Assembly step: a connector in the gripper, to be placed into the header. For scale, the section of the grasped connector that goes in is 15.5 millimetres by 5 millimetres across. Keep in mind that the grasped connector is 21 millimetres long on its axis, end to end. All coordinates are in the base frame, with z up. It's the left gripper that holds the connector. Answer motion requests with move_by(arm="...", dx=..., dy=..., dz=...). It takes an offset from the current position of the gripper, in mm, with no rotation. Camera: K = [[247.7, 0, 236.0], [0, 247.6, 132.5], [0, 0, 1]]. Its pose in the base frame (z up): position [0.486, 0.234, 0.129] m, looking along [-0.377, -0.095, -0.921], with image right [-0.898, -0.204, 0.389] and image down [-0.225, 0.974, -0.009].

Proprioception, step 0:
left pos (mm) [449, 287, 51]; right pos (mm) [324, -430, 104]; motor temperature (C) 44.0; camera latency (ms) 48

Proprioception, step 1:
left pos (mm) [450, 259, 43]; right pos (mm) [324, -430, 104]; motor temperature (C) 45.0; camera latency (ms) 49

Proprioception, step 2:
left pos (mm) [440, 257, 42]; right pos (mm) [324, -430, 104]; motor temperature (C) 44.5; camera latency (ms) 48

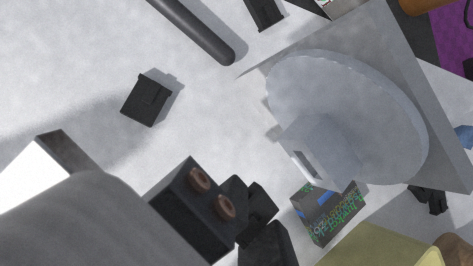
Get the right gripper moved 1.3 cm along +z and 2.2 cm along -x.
move_by(arm="right", dx=-22, dy=0, dz=13)
